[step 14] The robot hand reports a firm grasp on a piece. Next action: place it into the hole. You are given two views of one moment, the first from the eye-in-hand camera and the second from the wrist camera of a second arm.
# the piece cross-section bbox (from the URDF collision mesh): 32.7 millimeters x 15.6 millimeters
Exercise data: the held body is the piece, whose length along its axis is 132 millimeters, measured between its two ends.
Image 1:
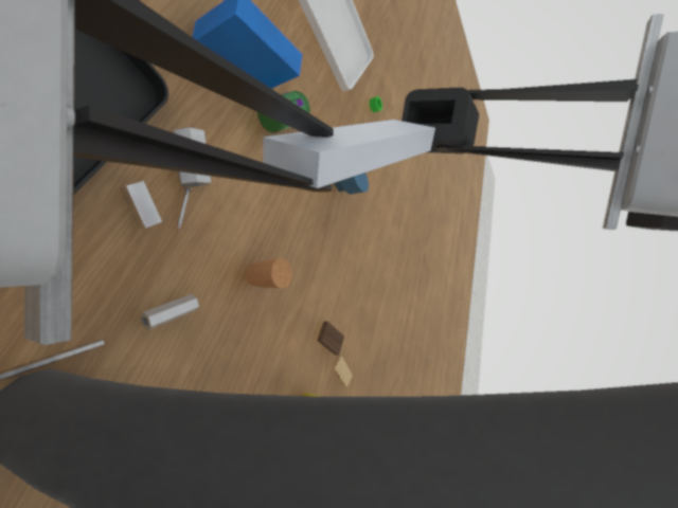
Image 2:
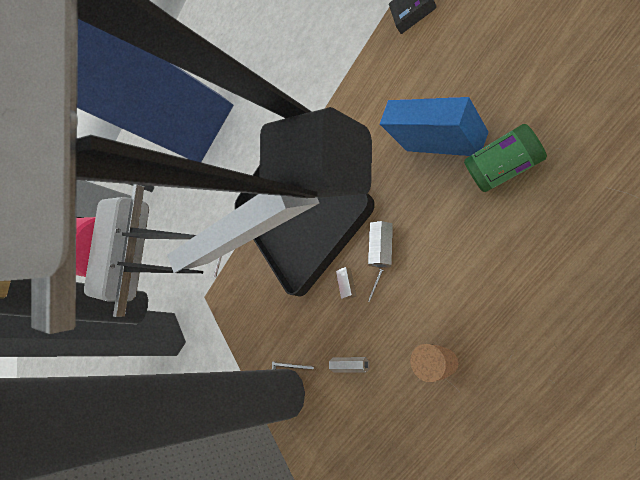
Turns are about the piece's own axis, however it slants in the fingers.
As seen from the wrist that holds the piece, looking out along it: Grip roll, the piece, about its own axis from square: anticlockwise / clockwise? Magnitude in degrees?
19 deg clockwise
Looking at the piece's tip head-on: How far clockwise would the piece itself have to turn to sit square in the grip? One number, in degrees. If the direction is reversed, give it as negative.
19
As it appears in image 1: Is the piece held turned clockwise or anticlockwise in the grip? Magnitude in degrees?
19 deg clockwise
